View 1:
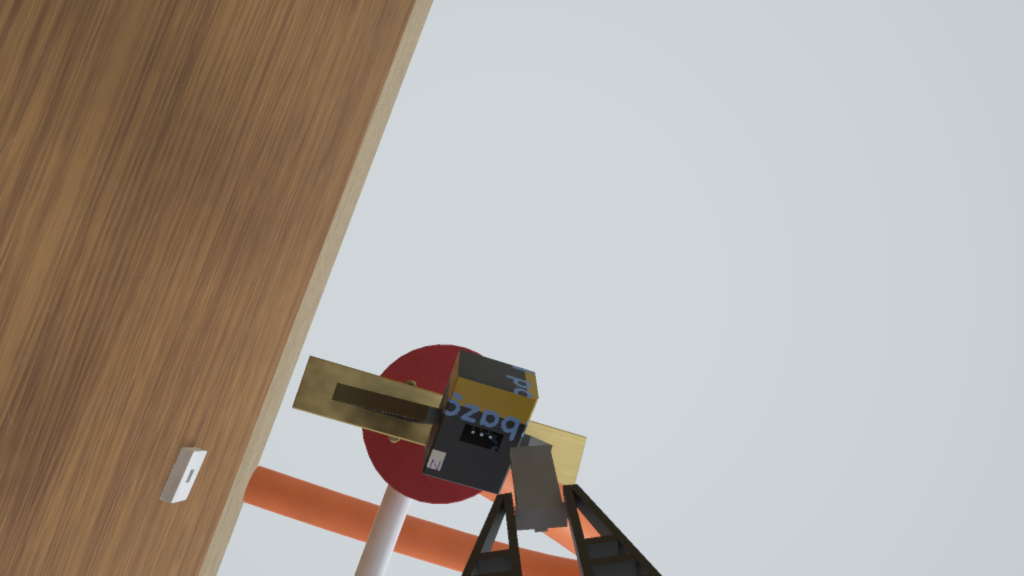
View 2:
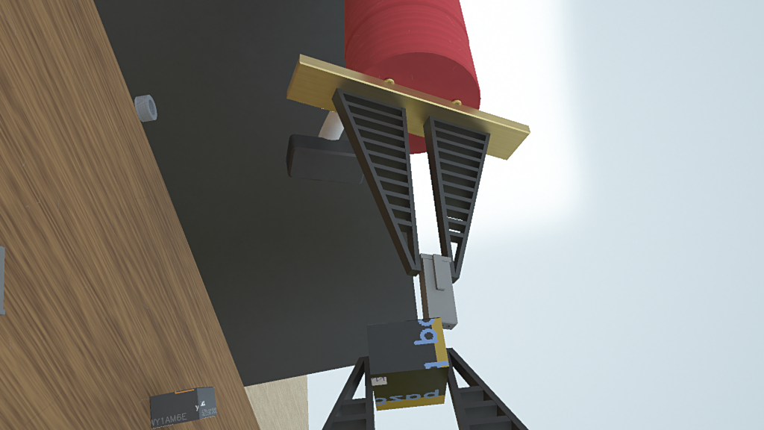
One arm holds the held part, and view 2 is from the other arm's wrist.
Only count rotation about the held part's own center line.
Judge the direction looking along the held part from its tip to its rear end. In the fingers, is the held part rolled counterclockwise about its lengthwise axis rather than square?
yes
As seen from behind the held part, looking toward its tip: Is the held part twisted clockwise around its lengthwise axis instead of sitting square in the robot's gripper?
yes
